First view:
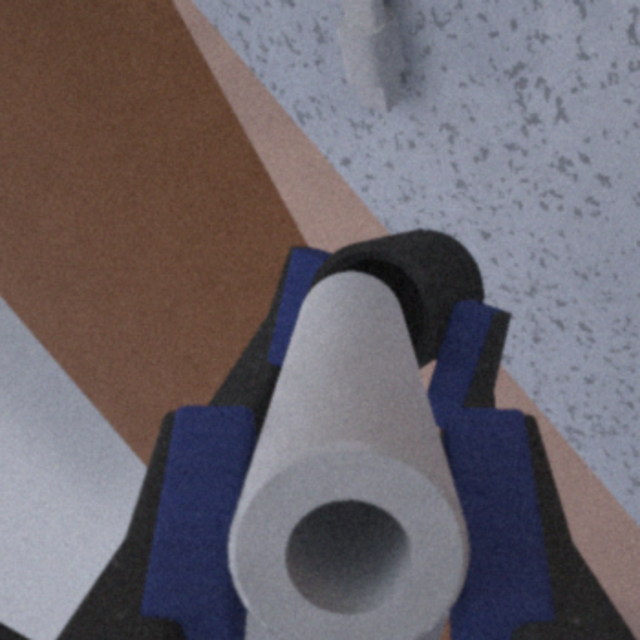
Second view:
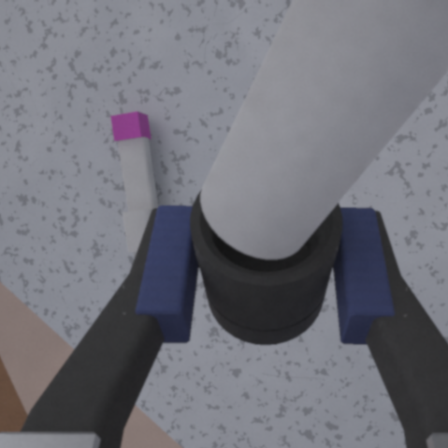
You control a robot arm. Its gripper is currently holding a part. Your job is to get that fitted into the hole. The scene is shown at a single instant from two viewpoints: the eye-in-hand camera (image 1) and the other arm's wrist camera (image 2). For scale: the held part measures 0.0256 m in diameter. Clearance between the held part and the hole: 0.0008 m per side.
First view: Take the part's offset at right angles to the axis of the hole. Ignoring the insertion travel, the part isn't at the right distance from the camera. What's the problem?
It's too far from the camera.
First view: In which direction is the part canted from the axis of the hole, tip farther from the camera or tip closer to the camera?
farther
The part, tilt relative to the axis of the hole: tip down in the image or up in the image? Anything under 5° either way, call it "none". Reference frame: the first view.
up
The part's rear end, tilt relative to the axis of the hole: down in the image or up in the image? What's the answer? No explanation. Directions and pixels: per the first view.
down
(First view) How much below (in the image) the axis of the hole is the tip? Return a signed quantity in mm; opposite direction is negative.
0.3
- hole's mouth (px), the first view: (370, 315)
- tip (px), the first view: (350, 324)
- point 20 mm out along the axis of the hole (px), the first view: (335, 329)
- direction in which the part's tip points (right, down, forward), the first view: [0.01, -0.33, 0.94]
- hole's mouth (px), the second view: (266, 216)
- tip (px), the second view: (256, 210)
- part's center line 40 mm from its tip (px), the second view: (356, 55)
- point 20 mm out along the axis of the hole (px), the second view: (267, 157)
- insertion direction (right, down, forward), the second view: [-0.02, 0.54, 0.84]
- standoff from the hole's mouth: 5.5 mm
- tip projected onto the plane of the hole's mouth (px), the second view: (256, 224)
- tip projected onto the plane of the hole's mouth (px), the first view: (360, 320)
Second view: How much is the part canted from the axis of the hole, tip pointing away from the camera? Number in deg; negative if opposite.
-6
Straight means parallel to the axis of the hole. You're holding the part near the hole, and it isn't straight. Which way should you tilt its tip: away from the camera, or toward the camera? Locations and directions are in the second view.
away
